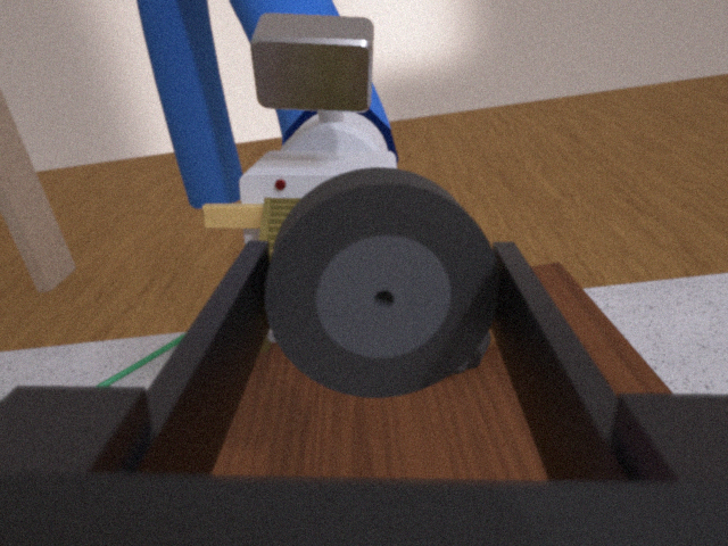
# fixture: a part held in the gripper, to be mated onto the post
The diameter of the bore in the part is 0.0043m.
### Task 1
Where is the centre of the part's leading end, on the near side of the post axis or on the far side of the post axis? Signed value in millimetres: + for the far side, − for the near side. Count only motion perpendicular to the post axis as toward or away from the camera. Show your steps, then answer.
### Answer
Leading end at [376, 270], post at [273, 337]
Gap along the axis ≈ 3.3 mm
Pushed straight on, it lands at [376, 265]
Its miss has a component of 92.3 px to the near side
Scale that way ≈ 3.56 px/mm
Offset = 92.3 / 3.56 = 25.9 mm
Final answer: -25.9

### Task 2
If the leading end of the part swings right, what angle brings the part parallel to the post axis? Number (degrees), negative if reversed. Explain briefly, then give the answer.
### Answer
Leading end at [376, 270]
10 mm back along its center line: [380, 287]
If it were straight, that would be at [375, 287]
The difference has a component of 4.8 px right
At about 4.45 px/mm, that's 4.8 / 4.45 = 1.1 mm
Its back end leans asin(1.1 / 10) = 6° that way, so its leading end points left
Final answer: 6

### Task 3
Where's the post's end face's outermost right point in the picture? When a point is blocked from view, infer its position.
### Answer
[279, 338]

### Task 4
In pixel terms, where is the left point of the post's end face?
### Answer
[267, 336]

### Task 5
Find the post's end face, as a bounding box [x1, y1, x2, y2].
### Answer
[267, 332, 279, 342]

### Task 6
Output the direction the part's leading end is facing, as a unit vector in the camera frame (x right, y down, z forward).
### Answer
[-0.08, -0.39, 0.92]

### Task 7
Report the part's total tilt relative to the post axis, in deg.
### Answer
6
